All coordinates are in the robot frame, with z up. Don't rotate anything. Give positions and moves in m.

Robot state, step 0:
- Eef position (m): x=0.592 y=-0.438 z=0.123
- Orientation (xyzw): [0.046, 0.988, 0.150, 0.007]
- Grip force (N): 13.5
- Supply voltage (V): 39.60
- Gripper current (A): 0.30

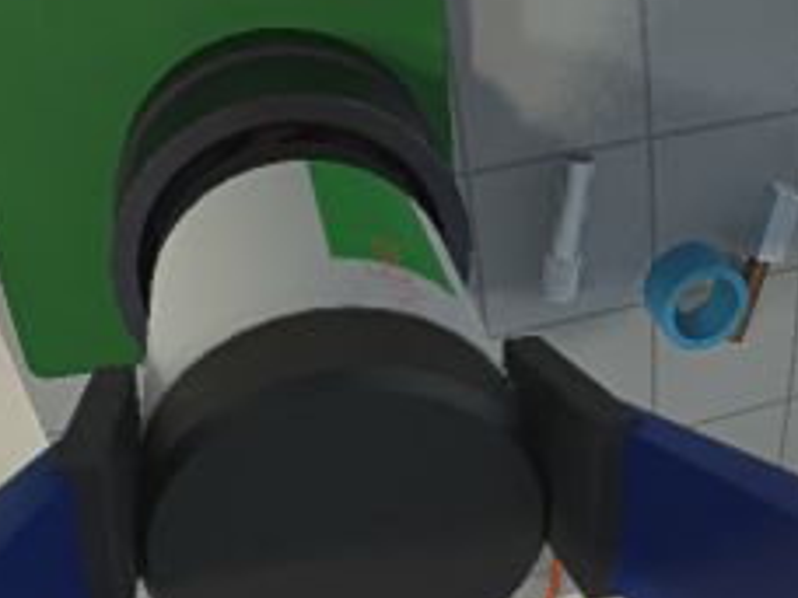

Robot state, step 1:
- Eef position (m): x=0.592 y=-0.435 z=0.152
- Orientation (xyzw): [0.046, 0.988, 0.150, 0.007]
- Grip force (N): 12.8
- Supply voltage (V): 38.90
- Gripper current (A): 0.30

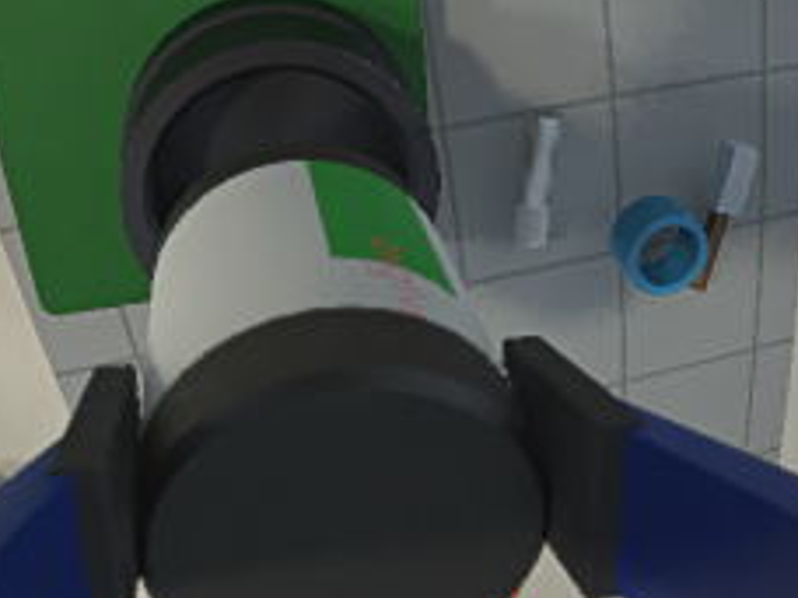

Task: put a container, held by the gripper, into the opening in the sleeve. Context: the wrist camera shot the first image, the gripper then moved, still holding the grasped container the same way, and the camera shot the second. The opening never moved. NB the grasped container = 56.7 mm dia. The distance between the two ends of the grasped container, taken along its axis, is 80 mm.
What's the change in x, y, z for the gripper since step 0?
x=0.000 y=0.003 z=0.029

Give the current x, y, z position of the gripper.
x=0.592 y=-0.435 z=0.152
